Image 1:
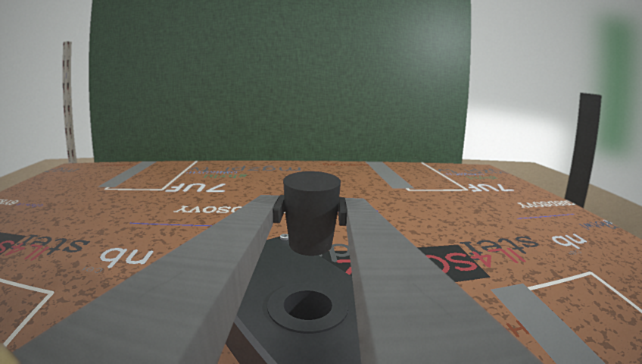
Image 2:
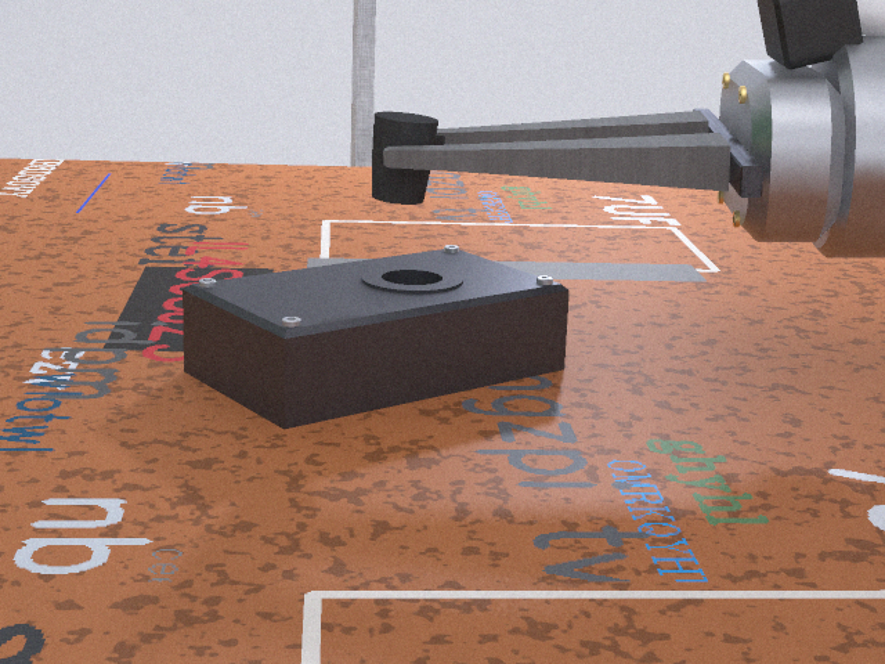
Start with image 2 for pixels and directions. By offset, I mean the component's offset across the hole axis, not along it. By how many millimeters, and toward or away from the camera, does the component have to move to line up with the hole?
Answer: 0.8 mm toward the camera.
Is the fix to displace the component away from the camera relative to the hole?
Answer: No
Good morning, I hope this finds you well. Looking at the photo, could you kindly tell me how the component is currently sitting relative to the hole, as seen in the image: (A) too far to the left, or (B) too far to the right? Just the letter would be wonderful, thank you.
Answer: A
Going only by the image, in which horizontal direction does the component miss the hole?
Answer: Leftward
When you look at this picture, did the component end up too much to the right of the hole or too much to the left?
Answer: left
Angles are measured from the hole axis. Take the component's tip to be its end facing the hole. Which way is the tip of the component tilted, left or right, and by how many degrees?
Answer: Left, 4 degrees
